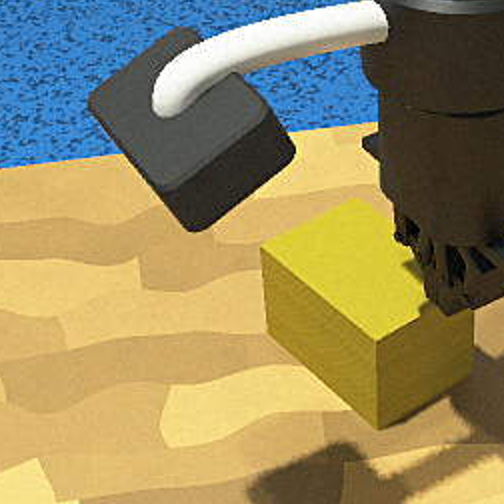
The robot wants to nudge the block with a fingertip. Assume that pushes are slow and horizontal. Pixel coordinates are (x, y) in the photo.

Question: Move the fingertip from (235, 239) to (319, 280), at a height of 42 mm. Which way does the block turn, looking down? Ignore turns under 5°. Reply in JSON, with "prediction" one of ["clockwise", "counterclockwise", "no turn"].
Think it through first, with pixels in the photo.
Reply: In the photo, it goes mostly right.
The center of mass is at (366, 309). Projected to the push's height, it's at (366, 283).
The push's line passes below the center of mass.
Pushing right, below the center of mass, turns it counterclockwise.
Answer: {"prediction": "counterclockwise"}
